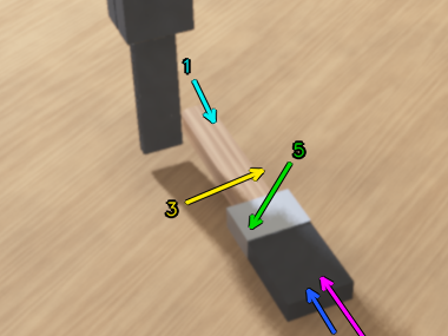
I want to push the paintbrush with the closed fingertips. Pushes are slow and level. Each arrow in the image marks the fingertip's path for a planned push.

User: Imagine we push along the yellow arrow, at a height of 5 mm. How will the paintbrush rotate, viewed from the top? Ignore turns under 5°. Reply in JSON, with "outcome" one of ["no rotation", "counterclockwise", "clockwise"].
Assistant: {"outcome": "clockwise"}
